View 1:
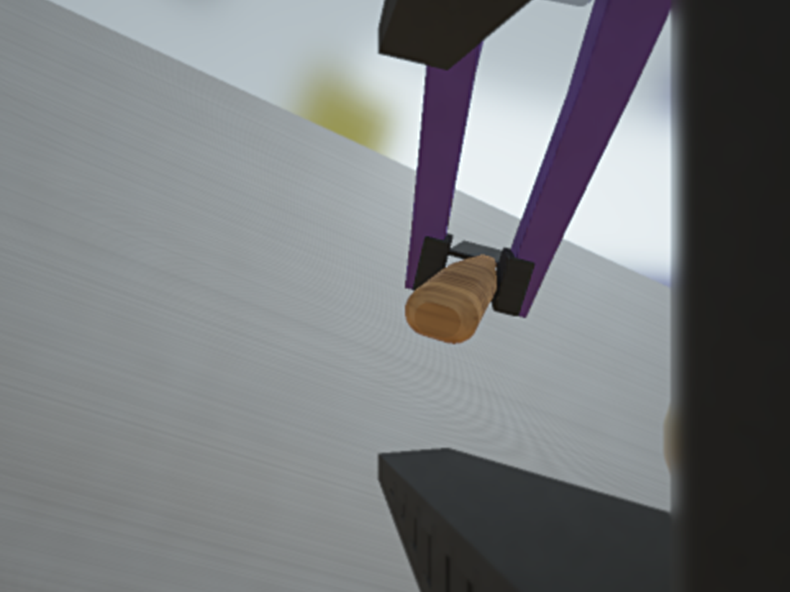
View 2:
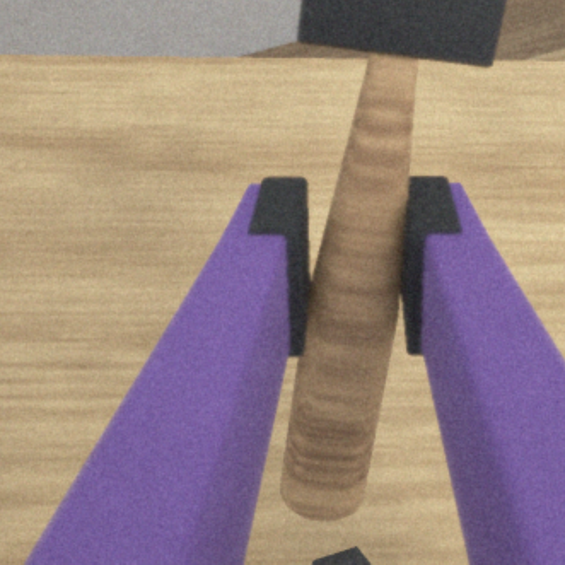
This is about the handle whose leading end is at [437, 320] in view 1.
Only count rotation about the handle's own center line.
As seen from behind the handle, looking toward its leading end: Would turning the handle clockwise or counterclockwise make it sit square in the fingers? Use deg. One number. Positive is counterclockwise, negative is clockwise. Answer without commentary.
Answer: 0
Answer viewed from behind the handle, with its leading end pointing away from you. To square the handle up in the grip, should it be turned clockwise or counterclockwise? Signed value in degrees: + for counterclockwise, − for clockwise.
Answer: 0
